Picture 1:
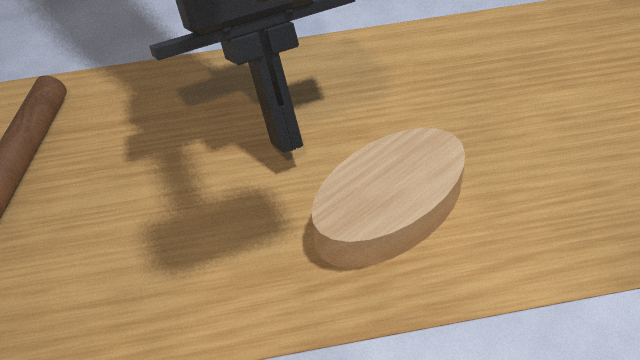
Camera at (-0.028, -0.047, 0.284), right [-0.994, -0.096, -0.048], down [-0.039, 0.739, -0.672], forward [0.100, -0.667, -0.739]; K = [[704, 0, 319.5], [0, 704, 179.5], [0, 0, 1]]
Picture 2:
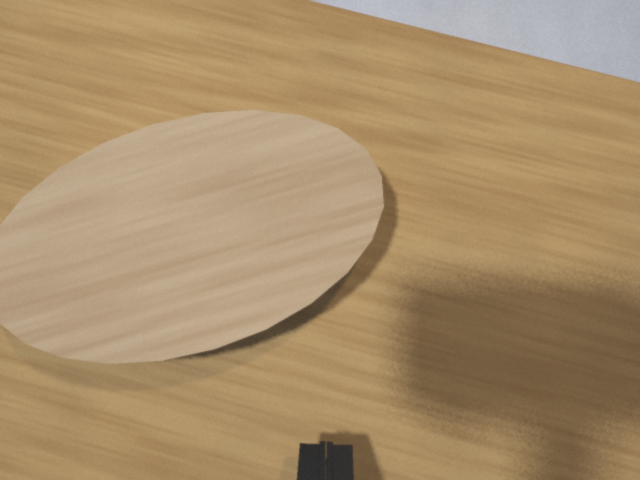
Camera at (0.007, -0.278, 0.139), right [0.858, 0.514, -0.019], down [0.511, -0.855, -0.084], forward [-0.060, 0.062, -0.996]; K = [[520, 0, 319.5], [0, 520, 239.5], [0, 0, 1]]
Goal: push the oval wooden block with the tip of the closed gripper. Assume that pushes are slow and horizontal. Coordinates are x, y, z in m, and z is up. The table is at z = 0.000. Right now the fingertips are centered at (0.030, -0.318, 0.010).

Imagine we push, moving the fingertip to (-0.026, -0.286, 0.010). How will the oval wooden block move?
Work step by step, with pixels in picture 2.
The push goes from (325, 477) to (200, 245).
In picture 2, it goes mostly up.
The center of mass is at (194, 238).
The push's line passes through the center of mass.
Pushing up, through the center of mass, slides it with almost no turn.
Answer: It slides along with almost no turn.
